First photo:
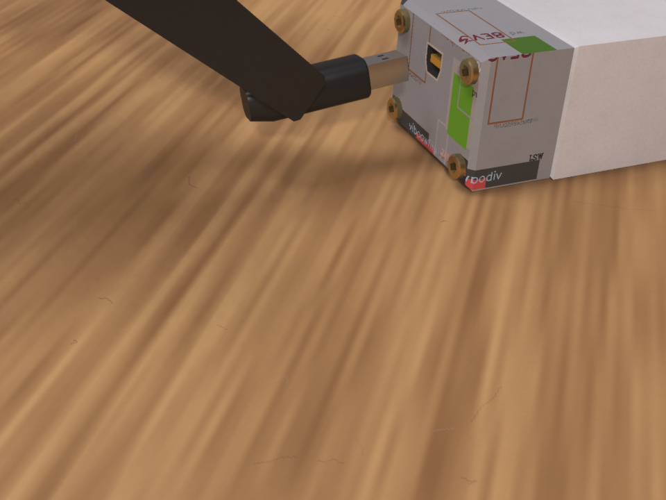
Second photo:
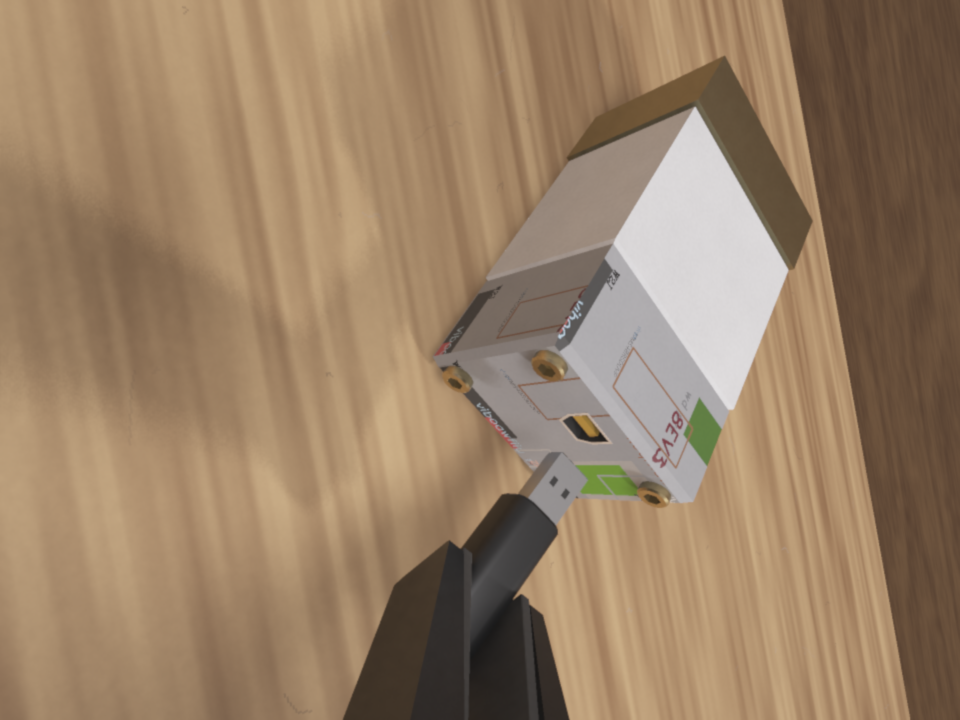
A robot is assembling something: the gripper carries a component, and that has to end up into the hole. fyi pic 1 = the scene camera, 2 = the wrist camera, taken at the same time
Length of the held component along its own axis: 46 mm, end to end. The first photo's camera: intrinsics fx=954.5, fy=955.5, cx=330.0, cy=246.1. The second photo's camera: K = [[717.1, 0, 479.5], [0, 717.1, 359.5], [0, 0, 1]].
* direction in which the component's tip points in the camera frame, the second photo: [0.59, -0.69, 0.42]
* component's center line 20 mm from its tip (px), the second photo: [506, 545]
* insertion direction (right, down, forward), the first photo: [0.92, -0.17, 0.34]
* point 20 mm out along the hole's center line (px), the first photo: [368, 70]
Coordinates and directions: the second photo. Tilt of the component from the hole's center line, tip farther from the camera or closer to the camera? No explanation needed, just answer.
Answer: closer
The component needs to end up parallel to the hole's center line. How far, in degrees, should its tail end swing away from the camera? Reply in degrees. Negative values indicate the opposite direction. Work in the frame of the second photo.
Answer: -5
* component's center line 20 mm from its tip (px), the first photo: [335, 82]
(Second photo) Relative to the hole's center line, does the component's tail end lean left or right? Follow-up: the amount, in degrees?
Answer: 8° left
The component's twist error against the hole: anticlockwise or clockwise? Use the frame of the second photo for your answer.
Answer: The twist error is anticlockwise.
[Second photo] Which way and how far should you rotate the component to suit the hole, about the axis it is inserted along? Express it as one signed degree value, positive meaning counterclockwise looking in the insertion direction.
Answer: -9°
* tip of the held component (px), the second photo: [564, 465]
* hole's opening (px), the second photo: [583, 429]
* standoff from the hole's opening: 9.3 mm
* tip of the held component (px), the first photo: [403, 65]
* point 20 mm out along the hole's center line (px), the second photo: [541, 509]
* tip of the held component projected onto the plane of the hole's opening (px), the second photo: [583, 429]
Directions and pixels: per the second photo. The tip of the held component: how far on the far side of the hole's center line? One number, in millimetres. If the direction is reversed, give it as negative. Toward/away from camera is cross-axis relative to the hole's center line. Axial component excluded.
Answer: -0.1
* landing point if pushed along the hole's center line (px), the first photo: [433, 61]
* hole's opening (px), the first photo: [433, 62]
